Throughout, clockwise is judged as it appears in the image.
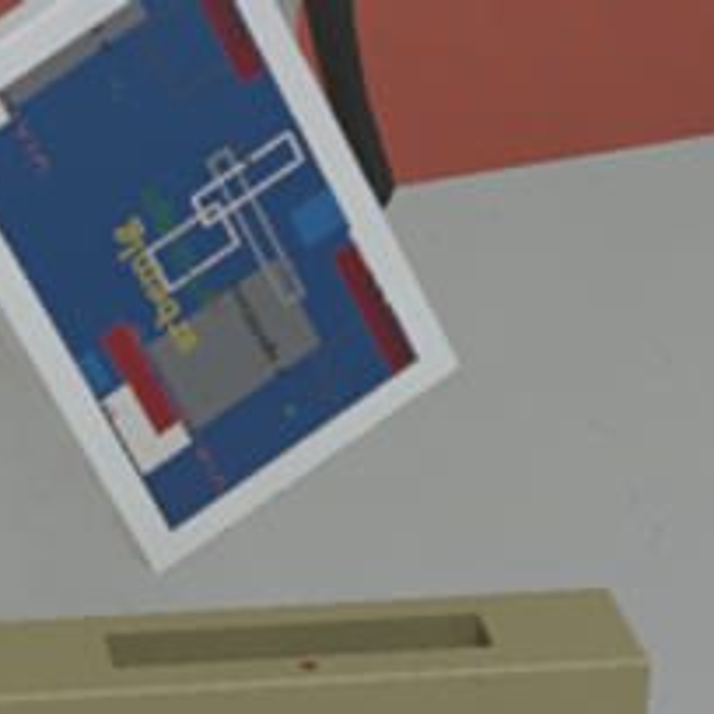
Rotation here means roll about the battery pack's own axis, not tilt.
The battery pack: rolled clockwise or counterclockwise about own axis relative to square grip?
Clockwise
